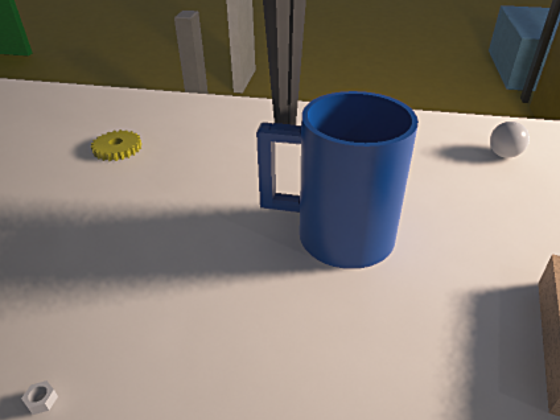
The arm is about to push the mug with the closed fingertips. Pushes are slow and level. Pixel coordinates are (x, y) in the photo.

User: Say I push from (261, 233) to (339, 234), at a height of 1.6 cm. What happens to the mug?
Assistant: It slides, and turns counterclockwise by about 30° (seen from above).

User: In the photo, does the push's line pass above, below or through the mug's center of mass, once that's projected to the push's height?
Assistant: Below it

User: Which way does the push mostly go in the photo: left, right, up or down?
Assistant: right
